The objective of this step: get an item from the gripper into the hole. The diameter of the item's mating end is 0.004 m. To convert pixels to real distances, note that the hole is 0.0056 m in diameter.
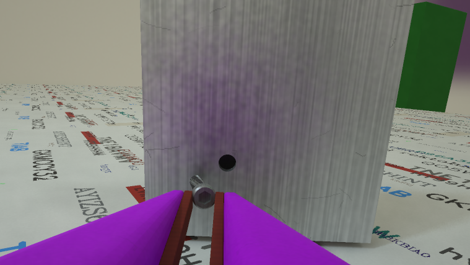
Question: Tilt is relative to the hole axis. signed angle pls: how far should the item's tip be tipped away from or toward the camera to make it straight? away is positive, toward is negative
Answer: -7°
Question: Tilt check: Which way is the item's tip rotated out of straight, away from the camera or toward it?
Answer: The tip is rotated 7° away from the camera.
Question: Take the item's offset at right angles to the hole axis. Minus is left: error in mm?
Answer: -9 mm
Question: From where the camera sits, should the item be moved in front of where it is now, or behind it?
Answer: in front
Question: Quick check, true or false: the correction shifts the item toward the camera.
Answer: True
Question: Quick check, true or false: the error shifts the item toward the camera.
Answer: False
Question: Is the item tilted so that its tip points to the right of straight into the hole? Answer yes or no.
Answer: no
